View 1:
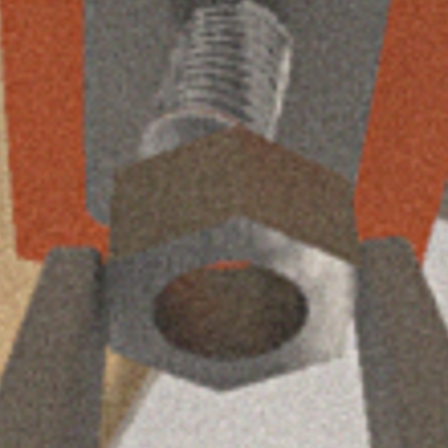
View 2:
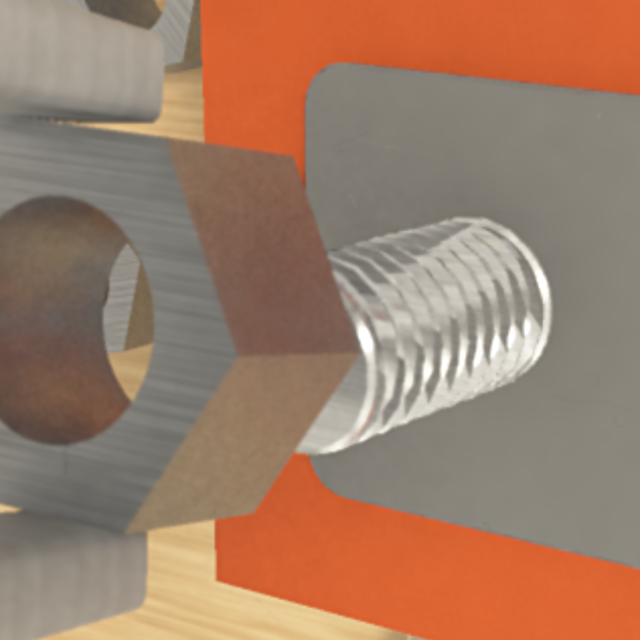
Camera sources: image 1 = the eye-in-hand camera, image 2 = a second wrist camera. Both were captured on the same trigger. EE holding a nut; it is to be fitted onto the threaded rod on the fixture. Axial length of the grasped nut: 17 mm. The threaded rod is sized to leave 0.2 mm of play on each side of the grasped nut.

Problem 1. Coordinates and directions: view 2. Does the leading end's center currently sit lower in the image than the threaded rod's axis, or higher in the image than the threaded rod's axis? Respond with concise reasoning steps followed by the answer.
Leading end at [191, 321], threaded rod at [292, 361]
Gap along the axis ≈ 12.5 mm
Pushed straight on, it lands at [282, 297]
Its miss has a component of 64.6 px up in the image
Scale that way ≈ 10.31 px/mm
Offset = 64.6 / 10.31 = 6.3 mm
Answer: Higher
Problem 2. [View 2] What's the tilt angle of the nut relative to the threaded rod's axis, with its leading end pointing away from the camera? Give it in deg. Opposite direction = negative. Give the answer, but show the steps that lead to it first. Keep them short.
If it were straight, the nut would be seen about 45° from end-on
It's seen about 39° from end-on
Its back end leans 45 - 39 = 6° closer to the camera, so its leading end points farther from the camera
Answer: 6
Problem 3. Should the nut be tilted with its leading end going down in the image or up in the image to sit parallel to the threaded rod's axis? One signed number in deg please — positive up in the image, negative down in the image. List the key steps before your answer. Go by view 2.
Leading end at [191, 321]
10 mm back along its center line: [114, 320]
If it were straight, that would be at [109, 342]
The difference has a component of 19.5 px up in the image
At about 11.8 px/mm, that's 19.5 / 11.8 = 1.7 mm
Its back end leans asin(1.7 / 10) = 10° that way, so its leading end points down in the image
Answer: 10
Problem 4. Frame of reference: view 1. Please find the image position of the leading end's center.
[228, 220]
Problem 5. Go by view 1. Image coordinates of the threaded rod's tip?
[200, 163]
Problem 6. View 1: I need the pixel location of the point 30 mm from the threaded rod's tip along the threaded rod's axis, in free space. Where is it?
[156, 307]
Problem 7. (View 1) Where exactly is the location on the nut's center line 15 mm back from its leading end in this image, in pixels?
[230, 302]
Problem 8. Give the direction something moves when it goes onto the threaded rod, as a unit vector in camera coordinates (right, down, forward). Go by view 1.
[0.19, -0.54, 0.82]
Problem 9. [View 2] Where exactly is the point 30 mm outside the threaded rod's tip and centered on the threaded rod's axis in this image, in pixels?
[55, 436]
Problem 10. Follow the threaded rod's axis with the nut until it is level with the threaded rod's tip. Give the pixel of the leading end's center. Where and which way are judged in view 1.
[242, 164]
